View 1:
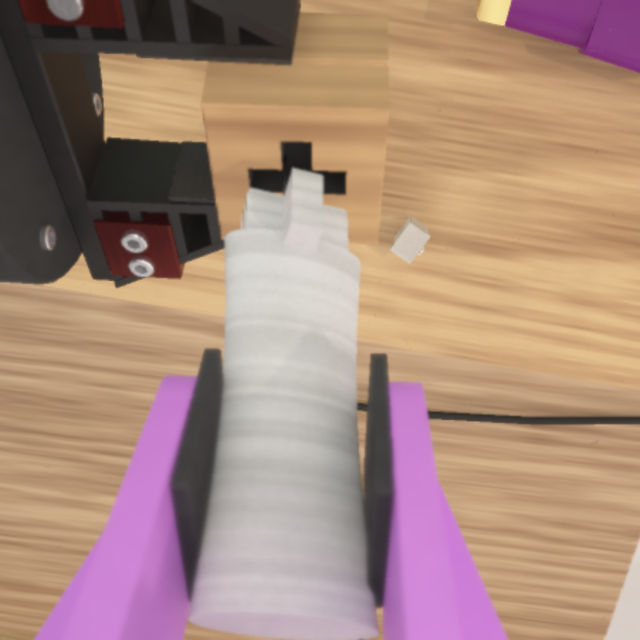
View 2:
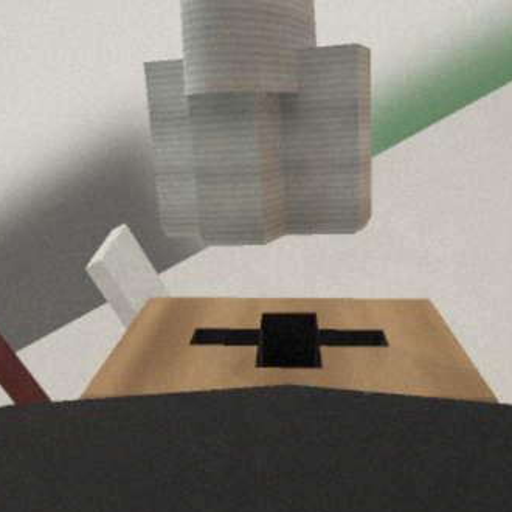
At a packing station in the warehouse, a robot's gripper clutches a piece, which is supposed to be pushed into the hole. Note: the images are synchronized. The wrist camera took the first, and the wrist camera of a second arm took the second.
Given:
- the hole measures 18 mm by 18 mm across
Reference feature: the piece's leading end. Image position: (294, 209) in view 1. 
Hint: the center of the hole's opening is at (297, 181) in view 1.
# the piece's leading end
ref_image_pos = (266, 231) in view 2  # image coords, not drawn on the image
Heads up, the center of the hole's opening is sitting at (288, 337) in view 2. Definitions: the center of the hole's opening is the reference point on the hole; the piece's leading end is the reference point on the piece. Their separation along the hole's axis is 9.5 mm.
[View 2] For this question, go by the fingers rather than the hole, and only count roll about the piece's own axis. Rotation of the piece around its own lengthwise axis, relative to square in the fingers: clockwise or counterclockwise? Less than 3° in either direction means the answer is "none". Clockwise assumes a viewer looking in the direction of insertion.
Clockwise

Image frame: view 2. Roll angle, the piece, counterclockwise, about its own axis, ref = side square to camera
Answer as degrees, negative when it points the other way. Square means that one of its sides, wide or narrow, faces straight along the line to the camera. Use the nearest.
-18

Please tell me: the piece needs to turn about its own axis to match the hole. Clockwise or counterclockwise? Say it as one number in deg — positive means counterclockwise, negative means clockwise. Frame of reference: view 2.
16

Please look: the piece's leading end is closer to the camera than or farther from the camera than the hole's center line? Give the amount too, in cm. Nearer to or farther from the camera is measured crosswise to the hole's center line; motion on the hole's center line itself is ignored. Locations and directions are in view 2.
0.0 cm

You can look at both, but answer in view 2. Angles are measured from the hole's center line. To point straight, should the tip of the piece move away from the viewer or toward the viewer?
away

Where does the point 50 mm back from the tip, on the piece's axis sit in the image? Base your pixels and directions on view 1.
(289, 449)

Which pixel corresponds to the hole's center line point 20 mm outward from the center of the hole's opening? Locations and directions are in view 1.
(291, 262)

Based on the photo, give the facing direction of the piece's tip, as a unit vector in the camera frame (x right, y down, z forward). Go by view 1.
[-0.02, -0.82, 0.57]

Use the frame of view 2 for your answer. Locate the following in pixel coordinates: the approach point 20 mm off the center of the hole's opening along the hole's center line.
(291, 98)

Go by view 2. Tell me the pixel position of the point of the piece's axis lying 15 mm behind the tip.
(255, 37)

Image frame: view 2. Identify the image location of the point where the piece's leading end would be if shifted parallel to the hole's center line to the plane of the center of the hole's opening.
(266, 336)

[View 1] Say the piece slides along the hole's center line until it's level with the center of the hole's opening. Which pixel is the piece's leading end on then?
(297, 173)
